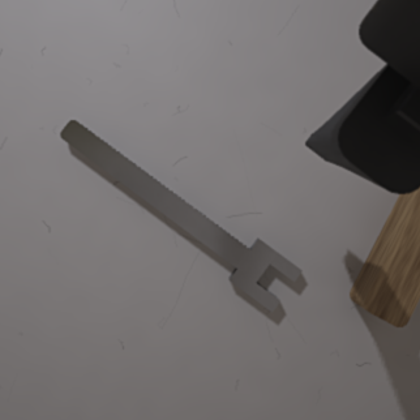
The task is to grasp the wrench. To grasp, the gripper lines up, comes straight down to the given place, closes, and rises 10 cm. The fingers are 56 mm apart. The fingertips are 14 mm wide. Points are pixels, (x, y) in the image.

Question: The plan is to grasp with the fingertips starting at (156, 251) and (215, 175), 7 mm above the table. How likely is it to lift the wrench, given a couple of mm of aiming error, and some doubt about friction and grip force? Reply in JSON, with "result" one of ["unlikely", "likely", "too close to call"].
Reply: {"result": "too close to call"}
